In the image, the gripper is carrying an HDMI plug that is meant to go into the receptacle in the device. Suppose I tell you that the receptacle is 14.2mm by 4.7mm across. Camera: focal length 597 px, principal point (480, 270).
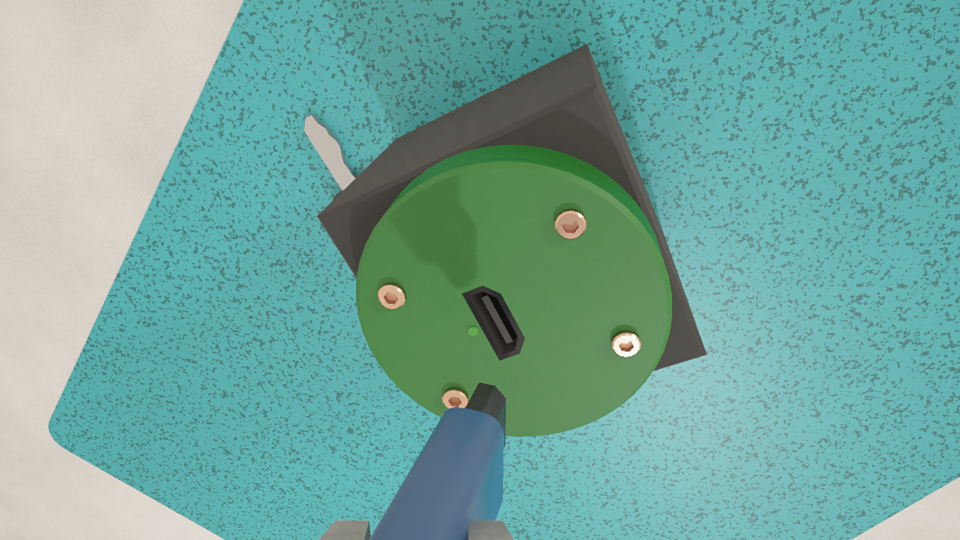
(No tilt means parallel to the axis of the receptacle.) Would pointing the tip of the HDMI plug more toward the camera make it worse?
Yes
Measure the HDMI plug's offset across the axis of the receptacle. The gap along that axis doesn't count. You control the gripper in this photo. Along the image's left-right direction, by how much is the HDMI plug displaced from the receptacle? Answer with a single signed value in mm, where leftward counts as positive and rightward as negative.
-2.4 mm
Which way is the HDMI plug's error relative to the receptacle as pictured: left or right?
Right
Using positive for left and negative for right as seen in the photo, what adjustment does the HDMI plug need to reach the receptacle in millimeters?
+2.4 mm
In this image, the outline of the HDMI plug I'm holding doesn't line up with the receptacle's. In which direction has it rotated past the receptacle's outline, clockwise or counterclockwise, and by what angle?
Clockwise, 27°.
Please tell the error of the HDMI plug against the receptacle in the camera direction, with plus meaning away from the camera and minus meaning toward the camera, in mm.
+4.1 mm
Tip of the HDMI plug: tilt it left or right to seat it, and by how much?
Left by 11°
